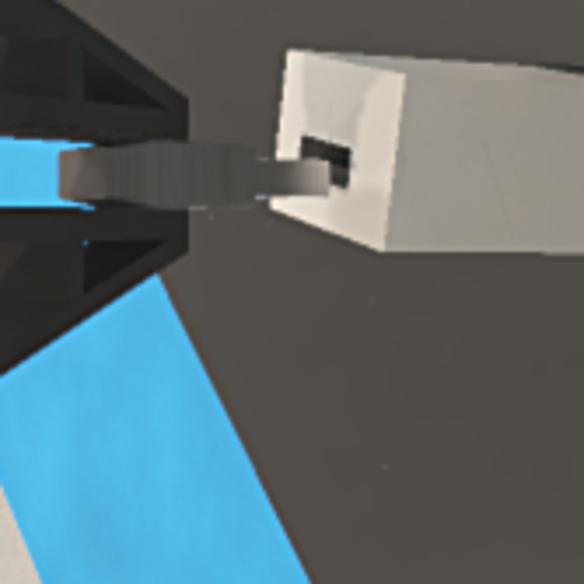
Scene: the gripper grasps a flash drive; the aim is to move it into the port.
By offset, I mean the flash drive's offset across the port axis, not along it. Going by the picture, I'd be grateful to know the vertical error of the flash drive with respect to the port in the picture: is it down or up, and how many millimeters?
Down, 2.4 mm
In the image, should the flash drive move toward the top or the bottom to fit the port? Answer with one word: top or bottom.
top
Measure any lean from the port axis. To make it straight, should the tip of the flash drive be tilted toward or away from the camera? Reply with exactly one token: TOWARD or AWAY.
TOWARD
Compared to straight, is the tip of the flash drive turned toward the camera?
No
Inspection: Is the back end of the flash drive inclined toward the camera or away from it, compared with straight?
The back end is inclined 6° toward the camera.
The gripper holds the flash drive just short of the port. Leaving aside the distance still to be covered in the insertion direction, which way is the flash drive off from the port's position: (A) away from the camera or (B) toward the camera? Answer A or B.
B
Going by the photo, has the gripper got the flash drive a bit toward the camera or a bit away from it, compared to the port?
A bit toward the camera, 2.0 mm.
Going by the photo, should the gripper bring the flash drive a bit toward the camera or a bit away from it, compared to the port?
A bit away from the camera, 2.0 mm.
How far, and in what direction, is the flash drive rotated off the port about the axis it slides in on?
11 degrees counterclockwise
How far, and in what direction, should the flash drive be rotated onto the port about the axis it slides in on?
11 degrees clockwise
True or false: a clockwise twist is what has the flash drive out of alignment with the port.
False
